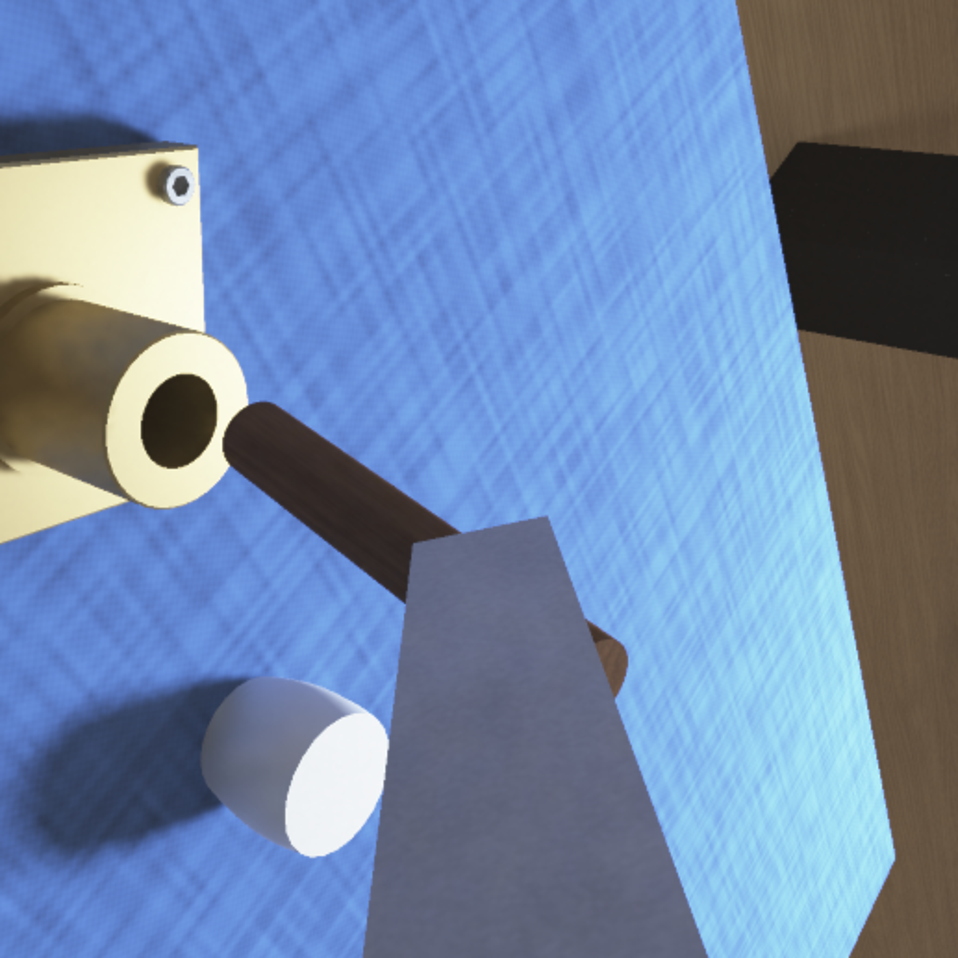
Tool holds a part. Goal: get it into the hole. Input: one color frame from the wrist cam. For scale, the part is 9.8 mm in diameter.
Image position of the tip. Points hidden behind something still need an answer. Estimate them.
(255, 436)

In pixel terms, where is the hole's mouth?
(180, 421)

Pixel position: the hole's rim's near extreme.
(144, 409)

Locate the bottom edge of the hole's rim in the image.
(164, 467)

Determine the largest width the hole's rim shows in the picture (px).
98 px

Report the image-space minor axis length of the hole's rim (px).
74 px

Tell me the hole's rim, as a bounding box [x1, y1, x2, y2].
[140, 373, 217, 468]

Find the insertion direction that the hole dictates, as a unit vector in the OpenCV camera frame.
[-0.76, -0.21, 0.62]

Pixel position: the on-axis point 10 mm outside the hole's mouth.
(231, 438)

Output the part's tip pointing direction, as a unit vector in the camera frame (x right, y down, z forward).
[-0.61, -0.37, 0.70]

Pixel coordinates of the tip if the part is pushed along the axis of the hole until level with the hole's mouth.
(199, 418)

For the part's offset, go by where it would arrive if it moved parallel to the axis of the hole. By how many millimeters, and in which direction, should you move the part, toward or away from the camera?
3 mm toward the camera

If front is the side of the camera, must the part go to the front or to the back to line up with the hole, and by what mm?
To the front, 3 mm.

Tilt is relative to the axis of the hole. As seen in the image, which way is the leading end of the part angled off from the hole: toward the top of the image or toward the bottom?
top

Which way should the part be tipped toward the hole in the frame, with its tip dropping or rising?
dropping

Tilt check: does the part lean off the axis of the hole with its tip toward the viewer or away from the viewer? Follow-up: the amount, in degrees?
away, 6.9 degrees
